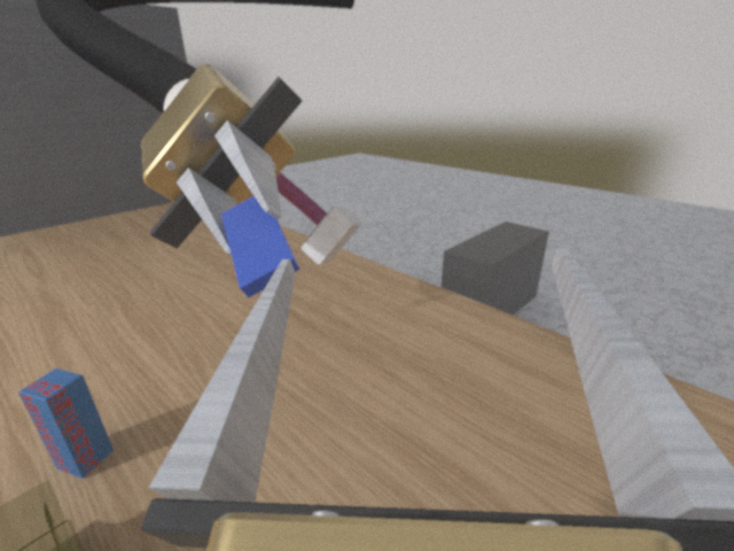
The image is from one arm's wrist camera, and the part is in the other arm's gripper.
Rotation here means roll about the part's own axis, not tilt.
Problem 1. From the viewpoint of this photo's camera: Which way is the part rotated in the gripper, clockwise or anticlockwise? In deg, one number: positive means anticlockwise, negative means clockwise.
-20.6

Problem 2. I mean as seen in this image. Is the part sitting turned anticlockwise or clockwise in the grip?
clockwise

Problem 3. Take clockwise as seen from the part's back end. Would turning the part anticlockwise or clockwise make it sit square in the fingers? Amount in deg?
clockwise, 20.6 degrees

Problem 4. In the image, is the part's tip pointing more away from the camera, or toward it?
toward

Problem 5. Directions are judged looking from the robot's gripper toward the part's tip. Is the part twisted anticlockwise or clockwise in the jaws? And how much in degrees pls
anticlockwise, 20.6 degrees
